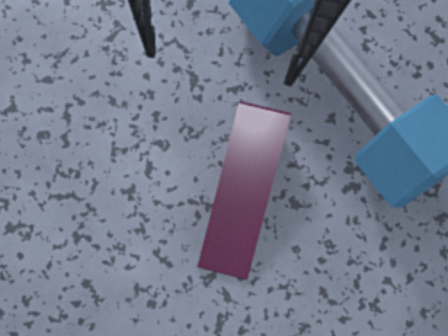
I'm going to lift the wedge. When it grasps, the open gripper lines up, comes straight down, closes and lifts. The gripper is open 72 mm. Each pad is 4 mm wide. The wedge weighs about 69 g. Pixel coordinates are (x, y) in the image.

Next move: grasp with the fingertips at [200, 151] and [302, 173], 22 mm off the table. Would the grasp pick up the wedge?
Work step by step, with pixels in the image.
Way in: clear.
The fingers overlap it by 3 mm from their tips.
Width at the pads: 35 mm
Once gripped, the pads press on it head-on.
Weight: about 69 g
Center of mass: [247, 173], 5 mm horizontally from the middle of where it's gripped
The pads can hold that.
Answer: Yes
